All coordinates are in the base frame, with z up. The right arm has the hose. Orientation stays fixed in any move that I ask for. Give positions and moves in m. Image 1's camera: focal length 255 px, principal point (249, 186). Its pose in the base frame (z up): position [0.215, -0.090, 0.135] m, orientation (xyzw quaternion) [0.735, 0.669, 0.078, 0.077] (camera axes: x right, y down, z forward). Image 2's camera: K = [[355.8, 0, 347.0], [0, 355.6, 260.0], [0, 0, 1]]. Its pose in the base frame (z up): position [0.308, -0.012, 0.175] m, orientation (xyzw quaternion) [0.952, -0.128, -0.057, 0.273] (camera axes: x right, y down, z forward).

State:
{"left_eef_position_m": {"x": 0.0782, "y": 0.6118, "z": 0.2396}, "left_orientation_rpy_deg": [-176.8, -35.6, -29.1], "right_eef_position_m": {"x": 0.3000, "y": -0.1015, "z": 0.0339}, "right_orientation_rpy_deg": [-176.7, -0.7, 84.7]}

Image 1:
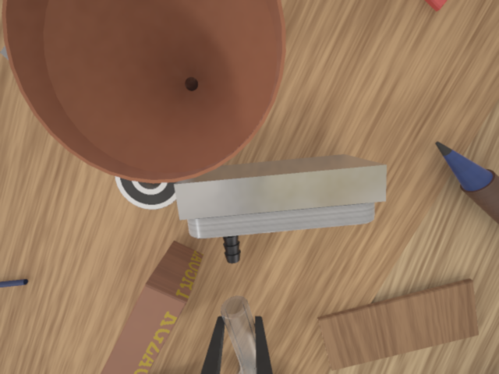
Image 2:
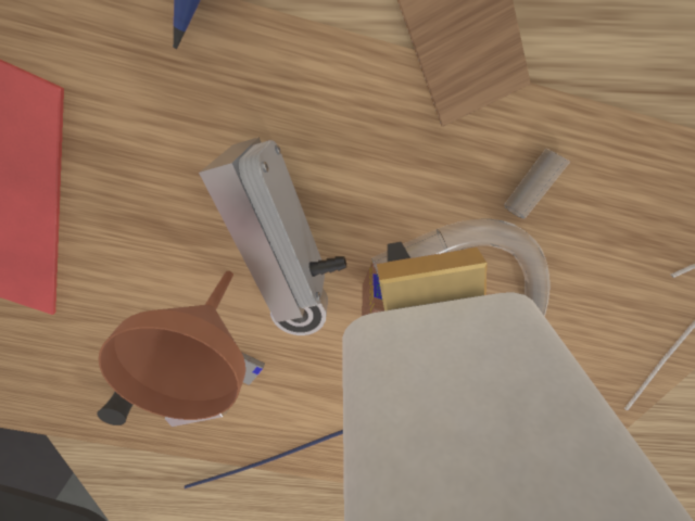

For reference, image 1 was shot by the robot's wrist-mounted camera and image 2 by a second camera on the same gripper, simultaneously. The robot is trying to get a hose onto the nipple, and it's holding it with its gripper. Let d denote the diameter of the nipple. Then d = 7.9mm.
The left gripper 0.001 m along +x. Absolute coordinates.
{"x": 0.0792, "y": 0.6118, "z": 0.2396}

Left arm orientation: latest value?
[-176.8, -35.6, -29.1]
